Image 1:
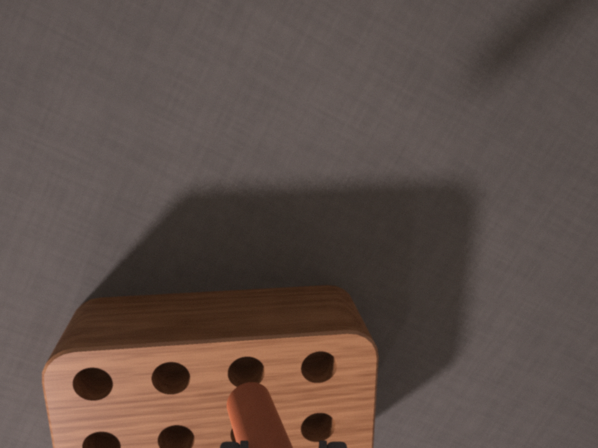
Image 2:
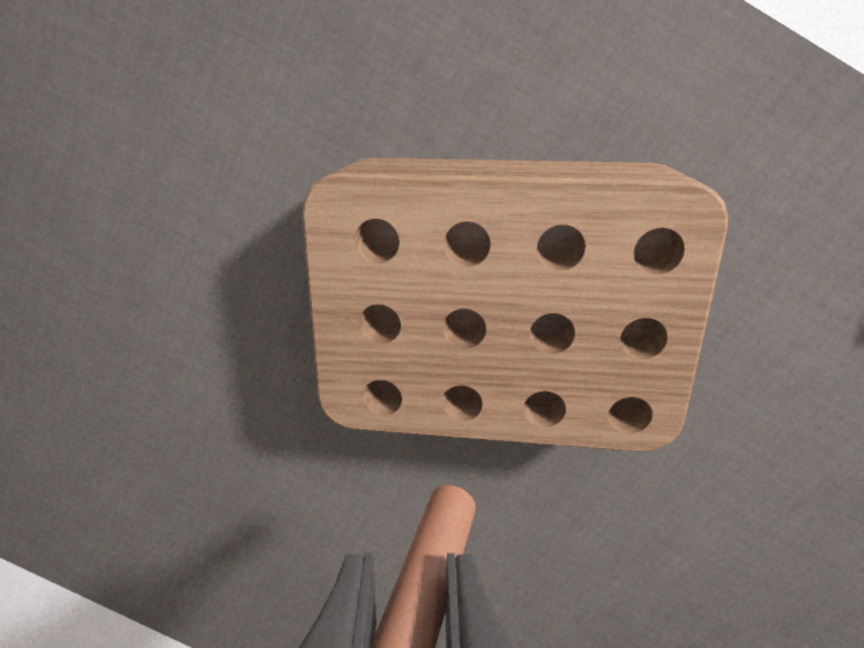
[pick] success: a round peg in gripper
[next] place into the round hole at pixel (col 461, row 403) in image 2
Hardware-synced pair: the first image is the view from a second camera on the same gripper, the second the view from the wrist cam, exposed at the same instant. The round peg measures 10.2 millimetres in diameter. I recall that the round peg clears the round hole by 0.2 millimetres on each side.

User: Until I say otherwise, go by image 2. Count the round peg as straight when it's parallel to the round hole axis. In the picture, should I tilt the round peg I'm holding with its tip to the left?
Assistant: Yes

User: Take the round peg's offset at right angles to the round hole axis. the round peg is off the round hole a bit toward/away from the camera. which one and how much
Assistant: away, 9.6 mm

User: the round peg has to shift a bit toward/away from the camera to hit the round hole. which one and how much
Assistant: toward, 9.6 mm

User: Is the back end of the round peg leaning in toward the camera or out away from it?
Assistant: away

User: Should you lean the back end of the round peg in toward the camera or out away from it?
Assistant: toward

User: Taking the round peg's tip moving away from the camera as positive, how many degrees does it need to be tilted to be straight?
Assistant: 4°
